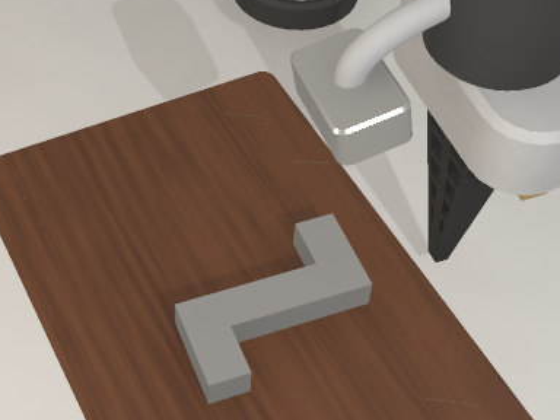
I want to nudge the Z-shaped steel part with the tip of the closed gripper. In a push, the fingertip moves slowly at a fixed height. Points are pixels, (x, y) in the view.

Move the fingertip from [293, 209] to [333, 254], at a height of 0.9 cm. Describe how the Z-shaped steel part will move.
It slides, and turns clockwise by about 20° (seen from above).
